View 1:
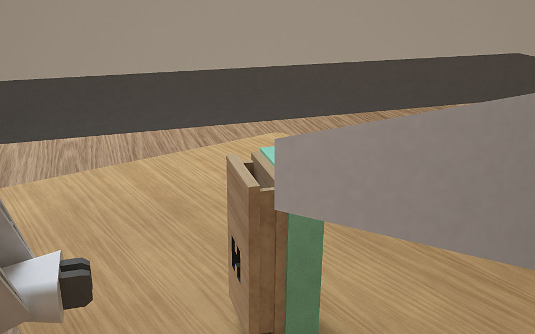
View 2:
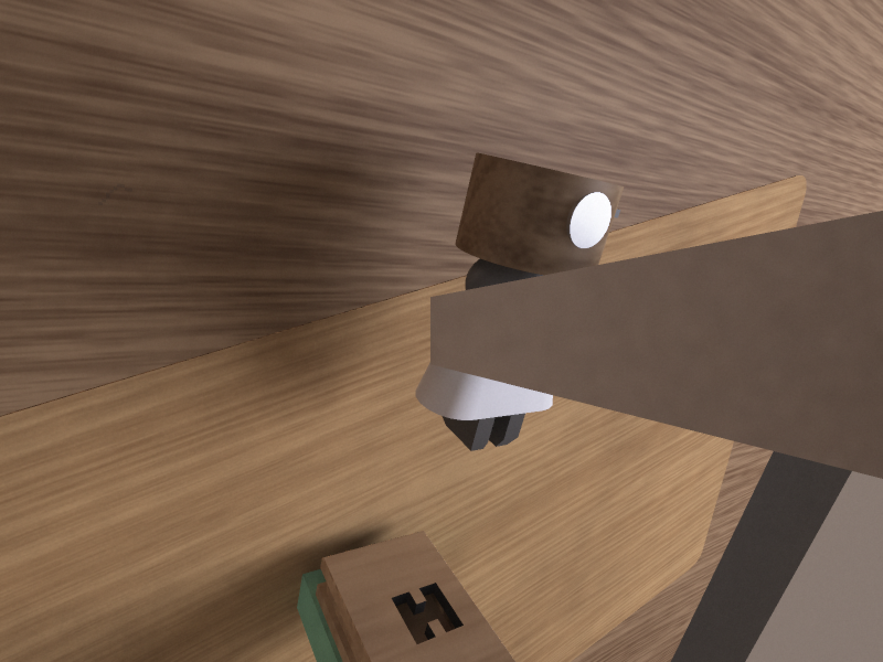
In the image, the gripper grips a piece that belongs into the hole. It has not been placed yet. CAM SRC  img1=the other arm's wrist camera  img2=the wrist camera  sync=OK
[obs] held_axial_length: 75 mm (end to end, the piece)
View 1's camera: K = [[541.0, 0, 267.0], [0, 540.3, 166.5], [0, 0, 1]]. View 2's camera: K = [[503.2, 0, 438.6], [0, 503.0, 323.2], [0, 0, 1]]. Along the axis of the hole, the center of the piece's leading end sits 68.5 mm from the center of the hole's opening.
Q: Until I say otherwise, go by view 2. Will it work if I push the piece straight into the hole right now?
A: Yes. It's lined up and straight, so push it straight in.

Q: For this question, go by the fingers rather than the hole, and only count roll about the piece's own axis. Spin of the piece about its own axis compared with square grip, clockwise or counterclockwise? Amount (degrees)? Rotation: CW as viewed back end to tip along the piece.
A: 0°
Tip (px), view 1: (91, 280)
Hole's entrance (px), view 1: (235, 259)
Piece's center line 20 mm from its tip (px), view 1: (44, 287)
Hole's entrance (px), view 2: (427, 611)
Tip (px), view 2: (476, 434)
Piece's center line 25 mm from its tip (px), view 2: (498, 356)
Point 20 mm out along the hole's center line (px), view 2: (440, 564)
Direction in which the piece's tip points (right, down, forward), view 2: [-0.21, 0.92, 0.32]
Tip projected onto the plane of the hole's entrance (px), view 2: (427, 611)
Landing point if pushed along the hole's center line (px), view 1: (235, 259)
